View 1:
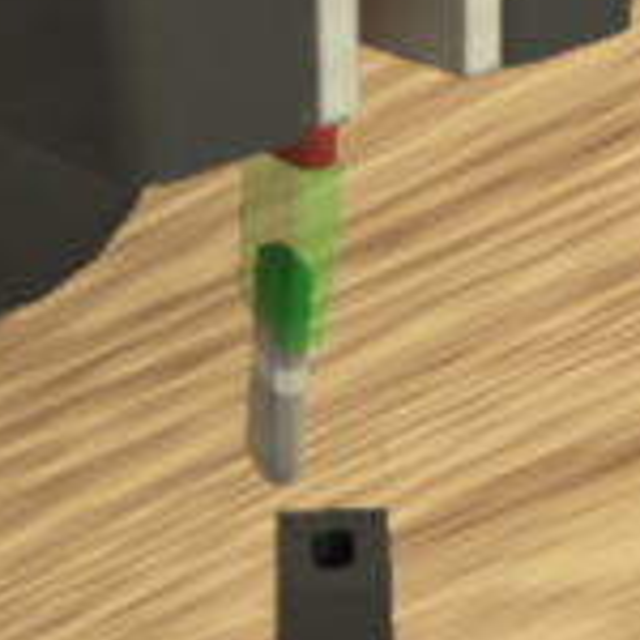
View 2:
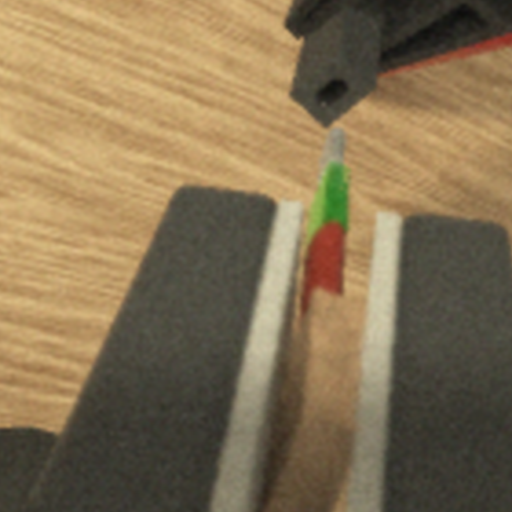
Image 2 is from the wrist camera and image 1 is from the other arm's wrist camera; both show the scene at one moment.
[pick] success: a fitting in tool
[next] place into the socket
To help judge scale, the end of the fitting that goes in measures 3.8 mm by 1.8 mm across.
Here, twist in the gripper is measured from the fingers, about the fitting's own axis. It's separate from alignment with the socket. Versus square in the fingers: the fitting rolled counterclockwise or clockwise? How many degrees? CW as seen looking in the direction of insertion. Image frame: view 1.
15.2 degrees clockwise
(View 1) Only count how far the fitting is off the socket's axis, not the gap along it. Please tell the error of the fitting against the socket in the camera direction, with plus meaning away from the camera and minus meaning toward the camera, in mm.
+2.1 mm
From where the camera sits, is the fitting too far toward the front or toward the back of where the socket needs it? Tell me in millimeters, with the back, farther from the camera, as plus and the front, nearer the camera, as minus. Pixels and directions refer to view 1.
+2.1 mm
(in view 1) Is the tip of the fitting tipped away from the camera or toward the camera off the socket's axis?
Away
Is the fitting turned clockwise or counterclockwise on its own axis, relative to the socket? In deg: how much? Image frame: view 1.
25.1 degrees counterclockwise
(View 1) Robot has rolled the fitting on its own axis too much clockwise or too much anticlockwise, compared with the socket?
anticlockwise
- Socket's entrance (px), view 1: (332, 547)
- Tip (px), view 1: (271, 462)
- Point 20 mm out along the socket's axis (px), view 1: (323, 164)
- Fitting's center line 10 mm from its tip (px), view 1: (282, 296)
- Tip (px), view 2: (333, 143)
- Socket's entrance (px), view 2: (331, 92)
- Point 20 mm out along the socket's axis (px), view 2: (305, 234)
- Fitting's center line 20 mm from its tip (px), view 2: (324, 261)
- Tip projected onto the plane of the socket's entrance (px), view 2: (337, 120)
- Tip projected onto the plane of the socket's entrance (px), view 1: (273, 527)
